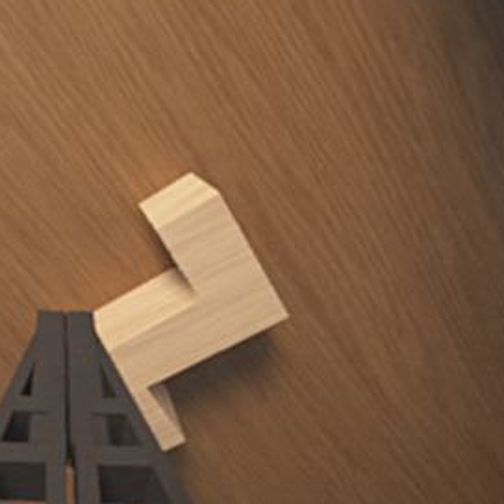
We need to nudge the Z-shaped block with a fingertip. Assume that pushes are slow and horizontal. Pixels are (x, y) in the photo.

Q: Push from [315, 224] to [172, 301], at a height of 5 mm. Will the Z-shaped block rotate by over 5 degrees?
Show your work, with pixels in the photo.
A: In the photo, it goes mostly left.
The center of mass is at [162, 323]. Projected to the push's height, it's at [156, 310].
The push's line passes through the center of mass.
Pushing left, through the center of mass, slides it with almost no turn.
Answer: No
